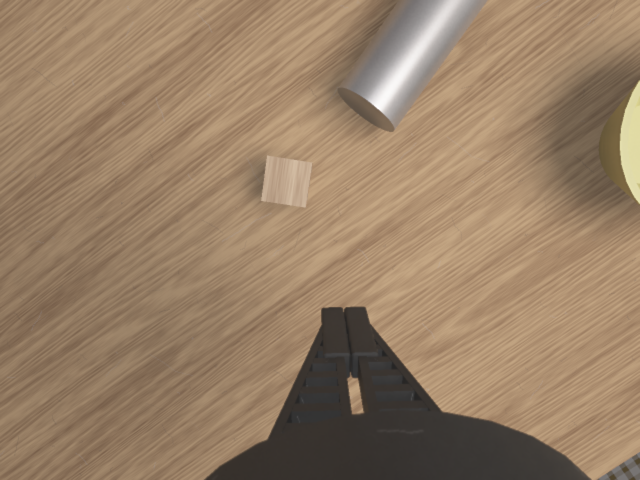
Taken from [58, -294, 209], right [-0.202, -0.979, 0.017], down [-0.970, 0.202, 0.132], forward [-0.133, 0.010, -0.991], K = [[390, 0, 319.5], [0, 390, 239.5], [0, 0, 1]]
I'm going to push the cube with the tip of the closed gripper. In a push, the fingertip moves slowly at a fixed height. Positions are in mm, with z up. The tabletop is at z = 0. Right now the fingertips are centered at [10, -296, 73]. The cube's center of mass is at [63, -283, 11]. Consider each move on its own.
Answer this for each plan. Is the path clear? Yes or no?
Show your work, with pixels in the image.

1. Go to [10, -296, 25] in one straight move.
Path of the gripper's tip: [343, 317] to [335, 284]
Height above the table: 73 mm to 25 mm
Nothing is in the way.
Answer: Yes

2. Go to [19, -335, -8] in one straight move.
Path of the gripper's tip: [343, 317] to [398, 242]
Height above the table: 73 mm to -8 mm
After 82 mm, a finger hits the table at [397, 254].
Answer: No

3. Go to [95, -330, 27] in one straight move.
Path of the gripper's tip: [343, 317] to [372, 90]
Height above the table: 73 mm to 27 mm
After 89 mm, a finger hits the solid steel rod at [376, 107].
Answer: No
